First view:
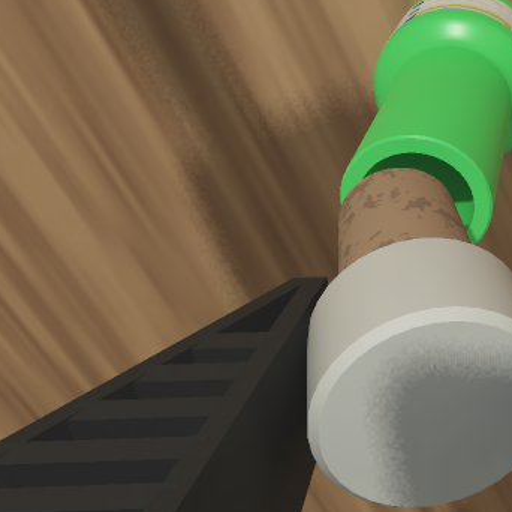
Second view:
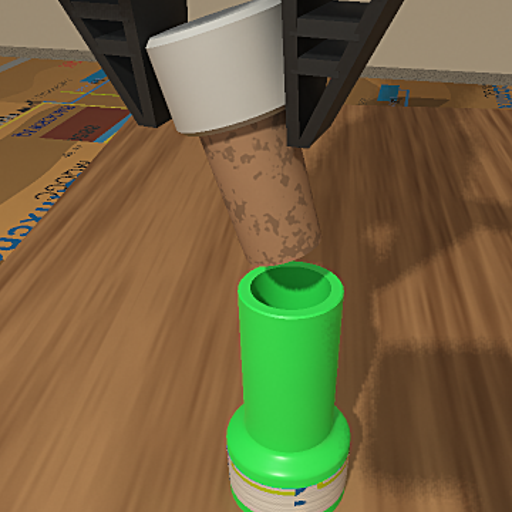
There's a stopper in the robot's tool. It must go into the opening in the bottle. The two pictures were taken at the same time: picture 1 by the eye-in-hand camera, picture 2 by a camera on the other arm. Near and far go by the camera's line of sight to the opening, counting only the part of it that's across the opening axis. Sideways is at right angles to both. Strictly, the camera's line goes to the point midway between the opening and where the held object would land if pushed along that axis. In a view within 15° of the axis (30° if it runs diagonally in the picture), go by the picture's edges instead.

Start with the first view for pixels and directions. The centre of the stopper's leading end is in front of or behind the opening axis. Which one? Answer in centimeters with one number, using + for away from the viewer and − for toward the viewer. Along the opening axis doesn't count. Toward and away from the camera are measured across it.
-0.43

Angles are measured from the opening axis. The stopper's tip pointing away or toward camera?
away

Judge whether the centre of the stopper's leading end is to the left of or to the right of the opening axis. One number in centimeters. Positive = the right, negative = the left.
-0.18
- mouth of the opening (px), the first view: [416, 204]
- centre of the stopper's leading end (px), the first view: [398, 219]
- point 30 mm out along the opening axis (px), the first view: [375, 318]
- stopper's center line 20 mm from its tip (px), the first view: [413, 293]
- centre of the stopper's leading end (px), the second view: [283, 246]
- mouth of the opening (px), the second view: [290, 287]
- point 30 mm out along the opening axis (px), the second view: [292, 157]
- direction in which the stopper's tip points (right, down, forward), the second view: [0.27, 0.78, 0.56]
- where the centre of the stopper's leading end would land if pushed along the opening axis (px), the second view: [283, 297]
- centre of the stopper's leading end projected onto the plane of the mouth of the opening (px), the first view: [414, 179]
